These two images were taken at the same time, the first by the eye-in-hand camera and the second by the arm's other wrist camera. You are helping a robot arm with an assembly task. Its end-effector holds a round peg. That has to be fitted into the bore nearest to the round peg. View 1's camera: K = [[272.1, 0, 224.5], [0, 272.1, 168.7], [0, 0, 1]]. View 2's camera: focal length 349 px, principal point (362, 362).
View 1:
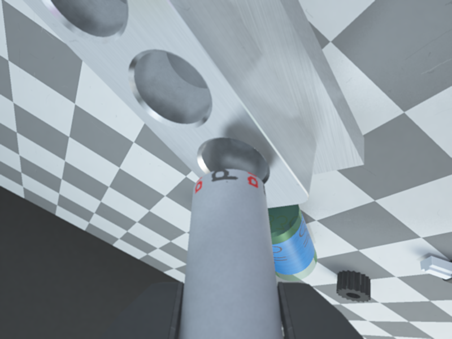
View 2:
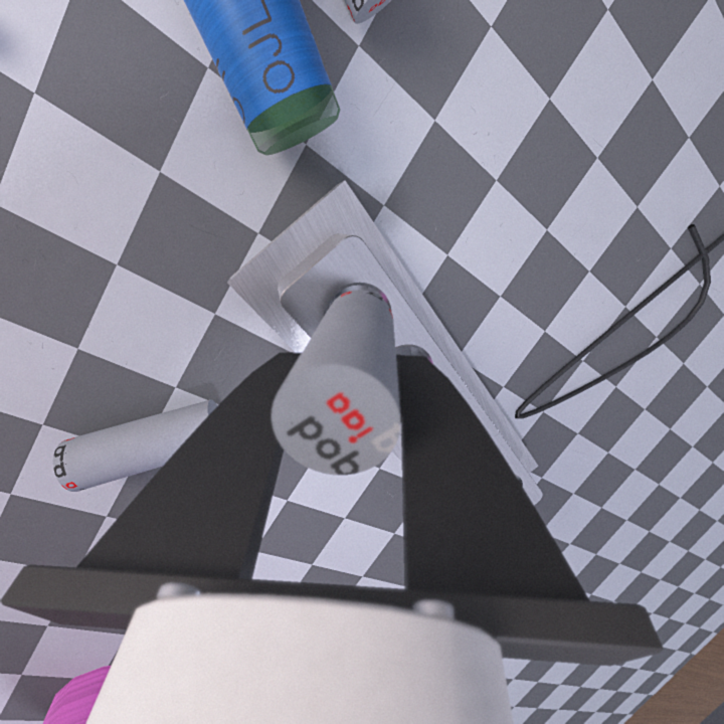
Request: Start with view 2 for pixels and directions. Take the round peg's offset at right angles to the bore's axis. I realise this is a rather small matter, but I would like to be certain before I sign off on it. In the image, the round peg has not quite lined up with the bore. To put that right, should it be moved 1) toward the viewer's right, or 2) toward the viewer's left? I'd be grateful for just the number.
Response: 1
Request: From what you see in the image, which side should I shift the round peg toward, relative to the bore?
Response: The right
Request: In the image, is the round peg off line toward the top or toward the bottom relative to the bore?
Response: Toward the top
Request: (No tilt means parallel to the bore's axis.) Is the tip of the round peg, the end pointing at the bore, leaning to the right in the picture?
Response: Yes
